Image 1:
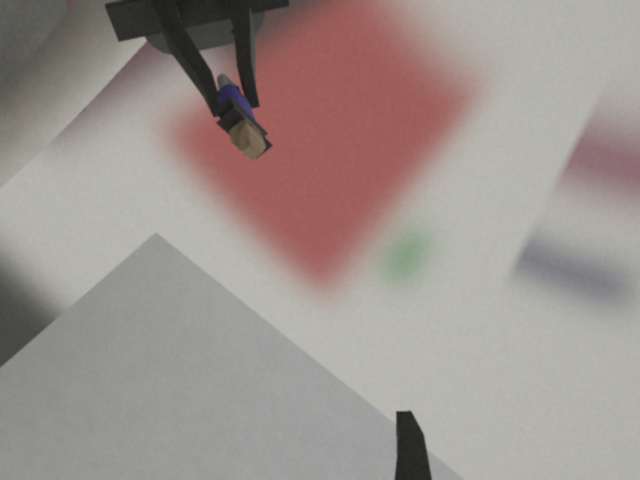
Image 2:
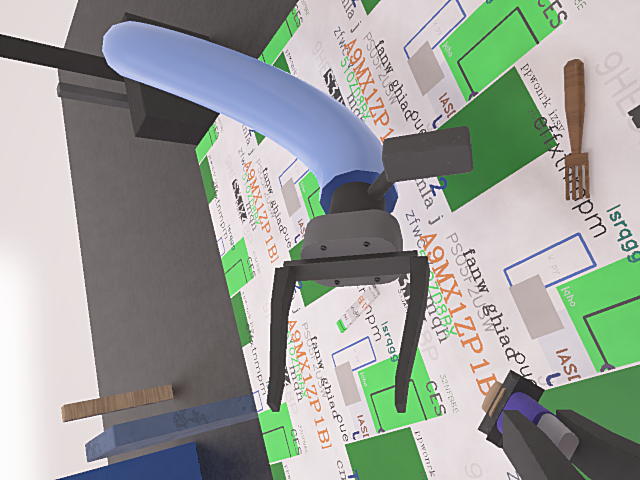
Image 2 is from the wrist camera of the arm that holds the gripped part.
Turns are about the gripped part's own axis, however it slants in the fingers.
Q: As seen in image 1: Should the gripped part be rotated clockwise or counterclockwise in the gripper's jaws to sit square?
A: clockwise
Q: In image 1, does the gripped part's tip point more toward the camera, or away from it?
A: toward
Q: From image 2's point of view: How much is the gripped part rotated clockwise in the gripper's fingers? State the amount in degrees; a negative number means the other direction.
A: 30
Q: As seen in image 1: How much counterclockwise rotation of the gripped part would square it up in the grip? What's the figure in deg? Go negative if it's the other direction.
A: -30
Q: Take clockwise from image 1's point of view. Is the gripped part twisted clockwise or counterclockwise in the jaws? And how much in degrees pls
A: 30° counterclockwise
